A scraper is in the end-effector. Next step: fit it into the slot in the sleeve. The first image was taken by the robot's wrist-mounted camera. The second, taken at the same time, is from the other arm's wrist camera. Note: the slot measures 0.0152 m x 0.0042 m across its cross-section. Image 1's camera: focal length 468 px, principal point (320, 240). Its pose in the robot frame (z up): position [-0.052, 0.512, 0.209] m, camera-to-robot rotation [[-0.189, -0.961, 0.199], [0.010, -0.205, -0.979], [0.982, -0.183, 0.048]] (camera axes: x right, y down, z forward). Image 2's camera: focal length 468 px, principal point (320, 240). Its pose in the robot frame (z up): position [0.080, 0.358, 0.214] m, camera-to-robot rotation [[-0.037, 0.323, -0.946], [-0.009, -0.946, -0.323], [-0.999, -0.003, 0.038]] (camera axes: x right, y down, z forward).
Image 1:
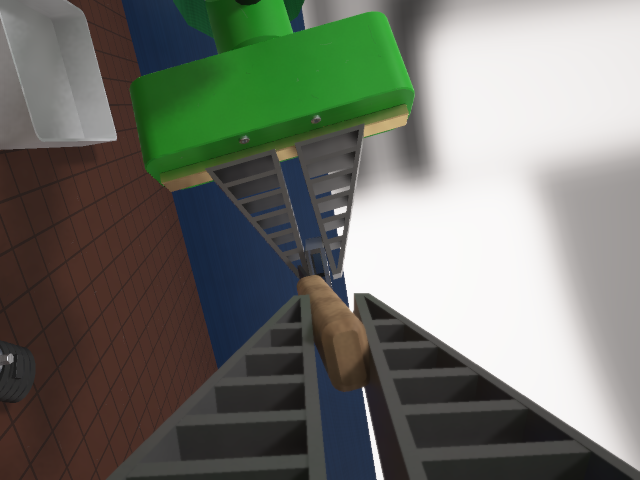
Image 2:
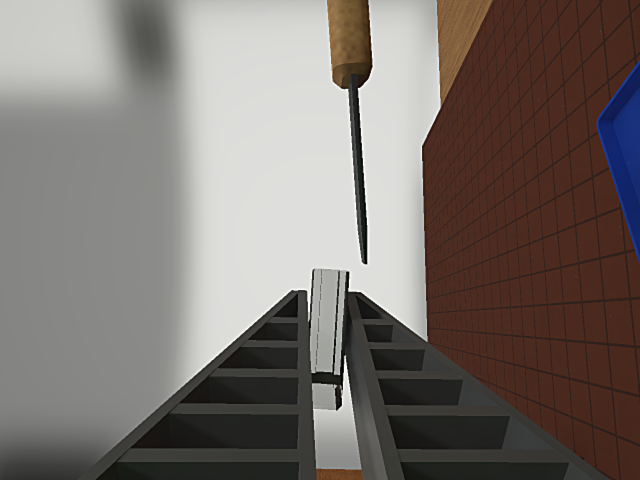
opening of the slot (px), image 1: (318, 270)
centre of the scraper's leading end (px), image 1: (300, 276)
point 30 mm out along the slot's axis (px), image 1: (320, 290)
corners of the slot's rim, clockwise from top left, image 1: (310, 254), (320, 252), (327, 286), (317, 288)
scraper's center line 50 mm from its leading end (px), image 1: (315, 301)
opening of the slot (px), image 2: (330, 269)
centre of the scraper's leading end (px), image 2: (364, 263)
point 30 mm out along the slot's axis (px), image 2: (338, 147)
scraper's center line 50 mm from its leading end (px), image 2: (350, 55)
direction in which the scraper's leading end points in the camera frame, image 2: [0.07, 1.00, 0.03]
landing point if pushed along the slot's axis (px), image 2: (364, 271)
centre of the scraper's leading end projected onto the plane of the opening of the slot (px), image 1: (300, 275)

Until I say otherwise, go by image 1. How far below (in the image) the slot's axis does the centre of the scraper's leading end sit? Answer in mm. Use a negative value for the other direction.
2

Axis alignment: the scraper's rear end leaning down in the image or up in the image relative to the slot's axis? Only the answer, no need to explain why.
up

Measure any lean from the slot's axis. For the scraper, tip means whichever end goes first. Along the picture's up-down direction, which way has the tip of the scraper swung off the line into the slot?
Downward

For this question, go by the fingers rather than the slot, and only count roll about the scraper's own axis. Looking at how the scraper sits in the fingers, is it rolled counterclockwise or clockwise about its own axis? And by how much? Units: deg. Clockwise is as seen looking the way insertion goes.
counterclockwise, 11 degrees

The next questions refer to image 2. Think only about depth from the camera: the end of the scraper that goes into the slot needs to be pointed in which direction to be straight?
Toward the camera

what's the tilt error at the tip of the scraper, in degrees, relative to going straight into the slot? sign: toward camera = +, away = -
-5°
